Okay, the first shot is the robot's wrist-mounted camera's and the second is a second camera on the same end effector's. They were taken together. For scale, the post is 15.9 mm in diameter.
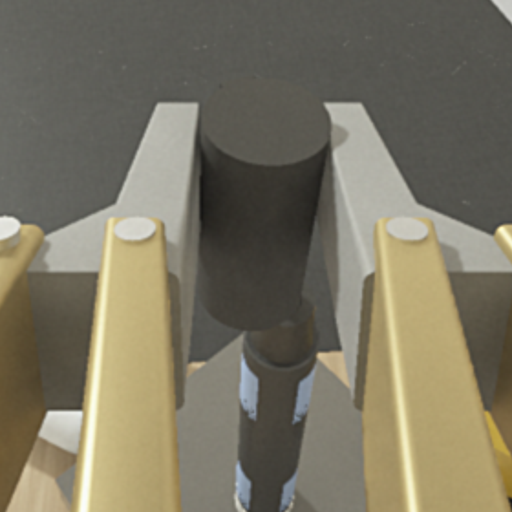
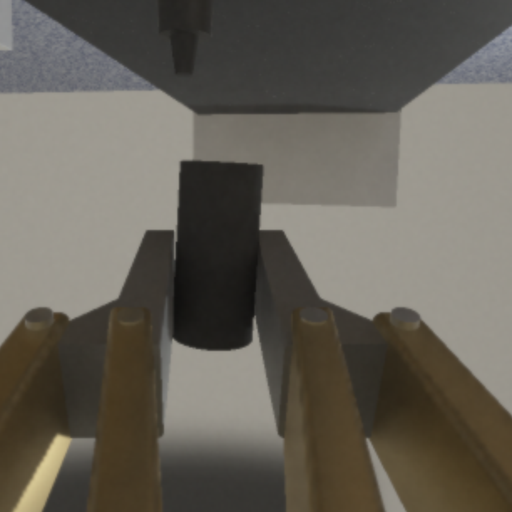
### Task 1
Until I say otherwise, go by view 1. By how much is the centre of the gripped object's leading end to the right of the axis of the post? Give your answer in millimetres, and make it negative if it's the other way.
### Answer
-8

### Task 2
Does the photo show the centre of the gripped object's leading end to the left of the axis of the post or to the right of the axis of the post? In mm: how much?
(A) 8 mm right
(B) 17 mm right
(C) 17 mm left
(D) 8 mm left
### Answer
D

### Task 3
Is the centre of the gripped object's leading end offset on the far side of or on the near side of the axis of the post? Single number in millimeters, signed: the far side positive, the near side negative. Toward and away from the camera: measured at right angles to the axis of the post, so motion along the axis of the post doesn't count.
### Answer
-21

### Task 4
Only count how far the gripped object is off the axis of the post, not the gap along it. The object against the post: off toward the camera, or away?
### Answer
toward the camera

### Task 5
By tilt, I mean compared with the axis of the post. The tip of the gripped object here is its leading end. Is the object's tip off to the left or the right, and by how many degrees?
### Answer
The left, 2°
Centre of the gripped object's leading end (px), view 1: (249, 285)
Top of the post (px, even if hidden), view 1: (288, 274)
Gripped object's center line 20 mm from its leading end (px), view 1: (256, 214)
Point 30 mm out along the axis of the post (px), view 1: (297, 186)
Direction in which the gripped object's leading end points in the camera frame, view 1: [-0.05, 0.77, 0.63]
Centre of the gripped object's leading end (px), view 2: (221, 162)
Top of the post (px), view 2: (184, 74)
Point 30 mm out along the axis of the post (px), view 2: (182, 186)
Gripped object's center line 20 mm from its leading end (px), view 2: (217, 247)
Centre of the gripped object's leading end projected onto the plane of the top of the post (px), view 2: (224, 56)
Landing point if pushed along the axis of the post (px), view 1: (245, 353)

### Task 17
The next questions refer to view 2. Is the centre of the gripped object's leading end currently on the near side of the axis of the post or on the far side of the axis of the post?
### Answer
Near side

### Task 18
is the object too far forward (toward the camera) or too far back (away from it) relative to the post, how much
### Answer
too far forward, 20 mm
